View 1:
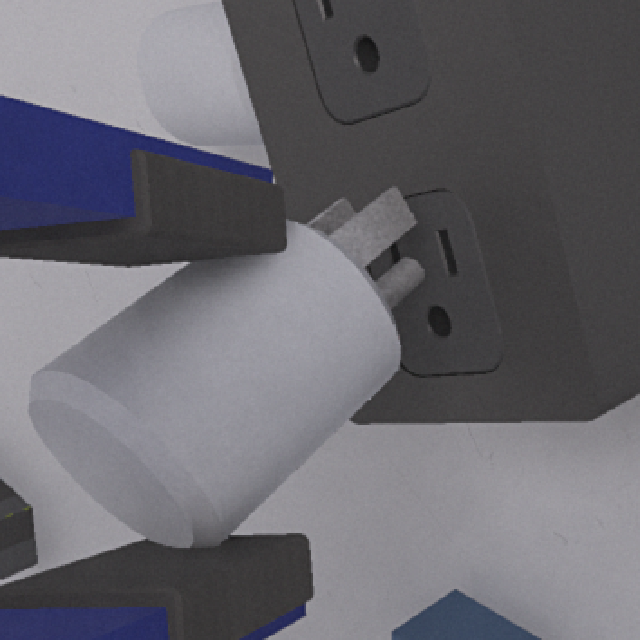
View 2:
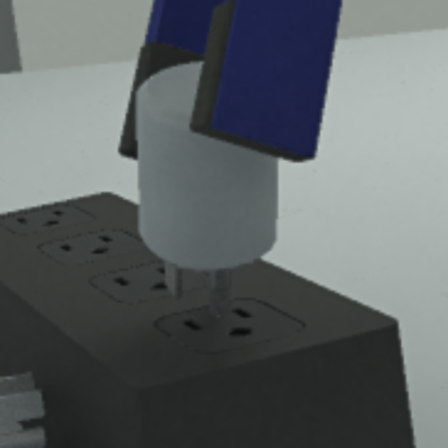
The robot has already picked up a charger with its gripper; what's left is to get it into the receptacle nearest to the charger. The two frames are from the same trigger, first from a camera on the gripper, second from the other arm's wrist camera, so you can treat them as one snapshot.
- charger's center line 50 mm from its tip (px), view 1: [147, 445]
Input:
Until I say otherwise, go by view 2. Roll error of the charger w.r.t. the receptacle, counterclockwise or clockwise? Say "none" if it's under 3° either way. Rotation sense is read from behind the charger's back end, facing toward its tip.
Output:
none
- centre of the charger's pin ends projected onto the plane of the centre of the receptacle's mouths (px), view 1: [414, 232]
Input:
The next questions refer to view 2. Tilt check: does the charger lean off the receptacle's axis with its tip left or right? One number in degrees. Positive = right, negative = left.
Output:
-7
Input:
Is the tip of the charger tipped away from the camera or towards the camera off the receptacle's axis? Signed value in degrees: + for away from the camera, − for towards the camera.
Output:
19
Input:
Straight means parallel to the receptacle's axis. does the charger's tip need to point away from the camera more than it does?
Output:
no
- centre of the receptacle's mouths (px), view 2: [227, 324]
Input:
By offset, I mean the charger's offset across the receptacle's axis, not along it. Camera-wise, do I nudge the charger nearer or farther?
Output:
nearer
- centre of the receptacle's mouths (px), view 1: [428, 288]
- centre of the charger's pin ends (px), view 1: [396, 236]
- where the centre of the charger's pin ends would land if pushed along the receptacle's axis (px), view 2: [210, 314]
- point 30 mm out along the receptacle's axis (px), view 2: [209, 195]
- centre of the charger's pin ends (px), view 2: [207, 298]
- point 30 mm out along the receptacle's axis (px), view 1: [273, 339]
